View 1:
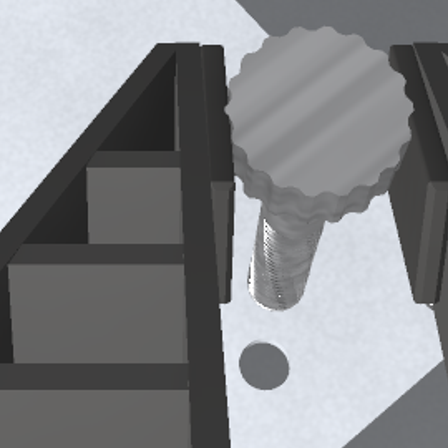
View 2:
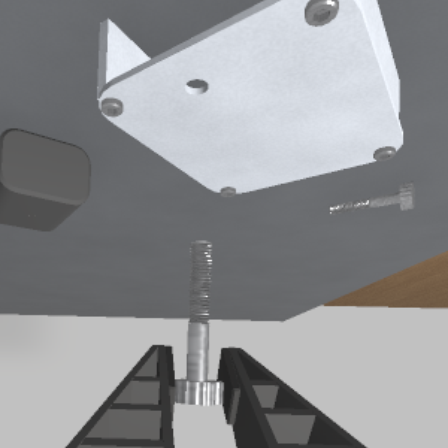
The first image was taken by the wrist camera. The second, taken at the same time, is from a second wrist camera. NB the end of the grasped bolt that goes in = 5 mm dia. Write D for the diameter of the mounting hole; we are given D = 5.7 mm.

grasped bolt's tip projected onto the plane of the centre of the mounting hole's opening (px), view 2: (205, 82)
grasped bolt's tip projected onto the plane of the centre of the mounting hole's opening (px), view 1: (248, 382)
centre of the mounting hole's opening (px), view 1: (264, 364)

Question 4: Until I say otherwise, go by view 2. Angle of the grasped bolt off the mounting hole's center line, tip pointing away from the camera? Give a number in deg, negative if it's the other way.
-2

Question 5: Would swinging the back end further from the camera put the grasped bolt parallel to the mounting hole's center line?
no

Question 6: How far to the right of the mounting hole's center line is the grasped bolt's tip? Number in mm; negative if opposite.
2.1

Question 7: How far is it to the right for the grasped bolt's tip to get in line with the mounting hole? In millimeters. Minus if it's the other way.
-2.1
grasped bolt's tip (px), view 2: (201, 243)
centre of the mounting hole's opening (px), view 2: (196, 87)
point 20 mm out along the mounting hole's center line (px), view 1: (279, 316)
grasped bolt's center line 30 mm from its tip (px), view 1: (309, 146)
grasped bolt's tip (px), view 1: (275, 284)
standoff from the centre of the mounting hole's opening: 38.0 mm

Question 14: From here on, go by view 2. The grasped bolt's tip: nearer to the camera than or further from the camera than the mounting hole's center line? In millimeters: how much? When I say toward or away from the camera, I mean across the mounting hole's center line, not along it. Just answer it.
nearer, 1.7 mm
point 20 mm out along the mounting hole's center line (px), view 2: (194, 169)
